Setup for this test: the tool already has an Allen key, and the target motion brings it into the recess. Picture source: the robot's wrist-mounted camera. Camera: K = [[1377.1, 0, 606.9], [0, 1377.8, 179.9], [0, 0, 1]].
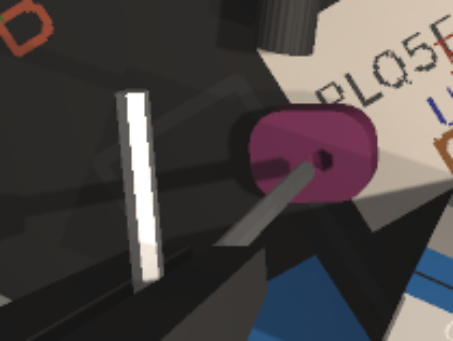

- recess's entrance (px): [321, 161]
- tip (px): [305, 170]
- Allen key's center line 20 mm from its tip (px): [277, 198]
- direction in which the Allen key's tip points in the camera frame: [0.02, -0.23, 0.97]
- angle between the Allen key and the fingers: 1°
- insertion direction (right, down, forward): [0.01, -0.24, 0.97]
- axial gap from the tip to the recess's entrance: 8 mm
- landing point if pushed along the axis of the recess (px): [315, 160]
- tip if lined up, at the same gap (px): [312, 170]
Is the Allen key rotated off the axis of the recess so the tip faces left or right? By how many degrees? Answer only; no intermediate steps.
0°
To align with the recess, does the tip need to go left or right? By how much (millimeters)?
1 mm right
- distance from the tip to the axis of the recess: 1 mm
